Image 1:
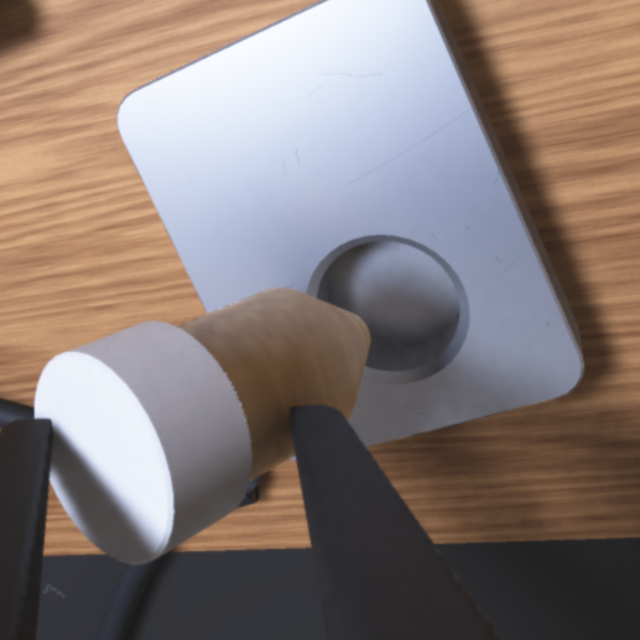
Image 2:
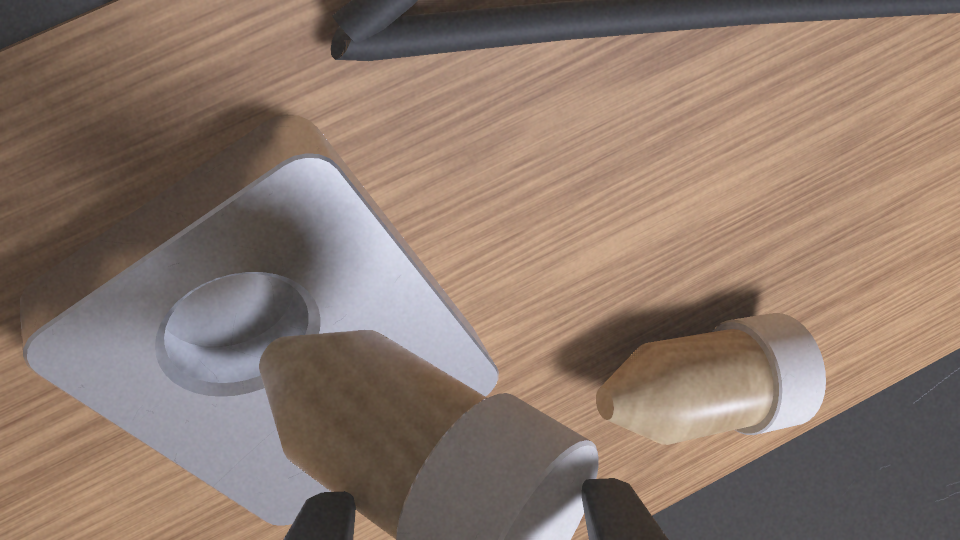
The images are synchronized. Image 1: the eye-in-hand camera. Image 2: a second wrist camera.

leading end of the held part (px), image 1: (352, 333)
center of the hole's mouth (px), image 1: (385, 311)
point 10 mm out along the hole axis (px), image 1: (377, 336)
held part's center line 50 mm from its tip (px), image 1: (113, 450)
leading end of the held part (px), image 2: (276, 356)
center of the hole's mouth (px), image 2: (240, 337)
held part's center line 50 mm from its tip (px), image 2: (525, 523)
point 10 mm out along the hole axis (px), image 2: (254, 377)
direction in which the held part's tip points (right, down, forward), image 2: [-0.78, -0.41, 0.46]
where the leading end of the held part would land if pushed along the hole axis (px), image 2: (265, 325)
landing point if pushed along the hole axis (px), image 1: (359, 314)
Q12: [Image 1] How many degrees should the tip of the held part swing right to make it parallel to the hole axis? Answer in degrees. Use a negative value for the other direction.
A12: -28
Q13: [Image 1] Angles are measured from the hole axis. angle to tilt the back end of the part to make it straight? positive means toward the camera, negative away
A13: +8°
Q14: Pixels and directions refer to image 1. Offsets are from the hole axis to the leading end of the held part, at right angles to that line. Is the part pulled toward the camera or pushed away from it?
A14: pushed
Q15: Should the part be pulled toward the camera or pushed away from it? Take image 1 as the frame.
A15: pulled
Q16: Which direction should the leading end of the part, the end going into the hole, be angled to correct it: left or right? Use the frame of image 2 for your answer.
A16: right
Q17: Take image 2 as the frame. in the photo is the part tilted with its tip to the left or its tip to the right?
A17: left
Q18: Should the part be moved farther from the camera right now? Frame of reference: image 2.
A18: Yes
